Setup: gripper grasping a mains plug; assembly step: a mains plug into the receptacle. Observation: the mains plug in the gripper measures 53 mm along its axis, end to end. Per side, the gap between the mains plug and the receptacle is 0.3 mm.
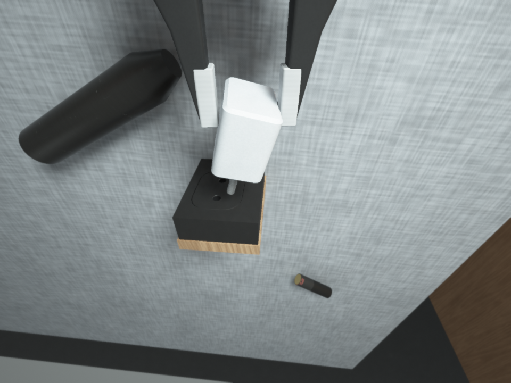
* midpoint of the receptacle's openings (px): [219, 188]
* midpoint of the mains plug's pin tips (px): [230, 181]
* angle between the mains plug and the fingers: 15°
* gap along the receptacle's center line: 15.1 mm
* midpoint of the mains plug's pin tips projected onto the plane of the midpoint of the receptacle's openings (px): [232, 200]
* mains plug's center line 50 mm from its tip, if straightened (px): [223, 96]
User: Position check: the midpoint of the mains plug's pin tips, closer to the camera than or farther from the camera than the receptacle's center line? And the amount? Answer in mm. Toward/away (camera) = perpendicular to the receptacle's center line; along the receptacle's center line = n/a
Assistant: closer, 13.1 mm
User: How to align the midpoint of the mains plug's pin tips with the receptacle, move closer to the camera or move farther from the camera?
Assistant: farther
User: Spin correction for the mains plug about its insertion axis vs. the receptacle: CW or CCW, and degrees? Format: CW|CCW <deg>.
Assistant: CW 8
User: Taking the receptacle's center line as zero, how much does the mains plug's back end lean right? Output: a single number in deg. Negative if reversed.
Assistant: 14
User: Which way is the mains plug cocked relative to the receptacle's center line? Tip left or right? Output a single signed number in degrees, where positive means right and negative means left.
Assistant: -14
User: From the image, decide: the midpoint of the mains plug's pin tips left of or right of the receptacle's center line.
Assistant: right
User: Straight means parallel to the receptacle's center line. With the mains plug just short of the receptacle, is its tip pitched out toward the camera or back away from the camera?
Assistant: Back away from the camera
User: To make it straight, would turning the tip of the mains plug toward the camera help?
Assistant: Yes
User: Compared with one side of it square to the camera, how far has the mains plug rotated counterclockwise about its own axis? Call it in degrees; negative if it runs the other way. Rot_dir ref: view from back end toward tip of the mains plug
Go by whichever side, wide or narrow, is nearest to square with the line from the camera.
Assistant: 8
